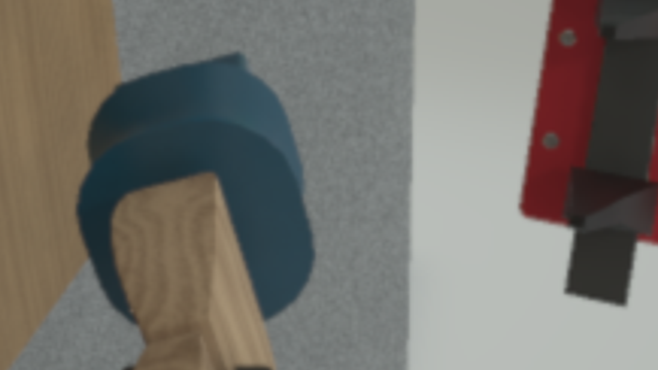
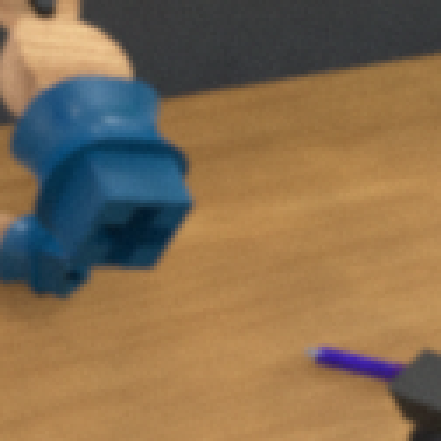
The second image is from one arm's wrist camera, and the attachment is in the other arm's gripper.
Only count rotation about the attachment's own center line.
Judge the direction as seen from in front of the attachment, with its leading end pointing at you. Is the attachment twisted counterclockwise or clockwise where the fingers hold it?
clockwise
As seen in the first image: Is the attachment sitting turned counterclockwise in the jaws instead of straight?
yes
